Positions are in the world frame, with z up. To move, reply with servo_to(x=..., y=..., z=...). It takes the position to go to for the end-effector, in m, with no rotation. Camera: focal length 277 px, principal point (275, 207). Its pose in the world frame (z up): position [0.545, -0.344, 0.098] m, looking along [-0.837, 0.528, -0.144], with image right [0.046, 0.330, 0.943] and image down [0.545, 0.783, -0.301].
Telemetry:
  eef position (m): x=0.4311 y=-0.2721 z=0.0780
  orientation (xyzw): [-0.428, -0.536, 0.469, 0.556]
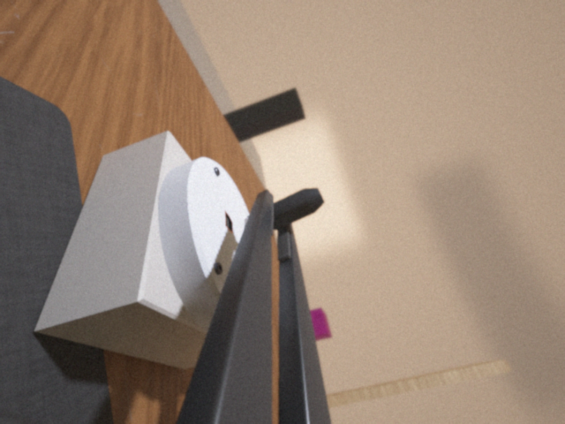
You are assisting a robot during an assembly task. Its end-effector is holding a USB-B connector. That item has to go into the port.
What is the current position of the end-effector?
x=0.4311 y=-0.2721 z=0.0780

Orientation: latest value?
[-0.428, -0.536, 0.469, 0.556]
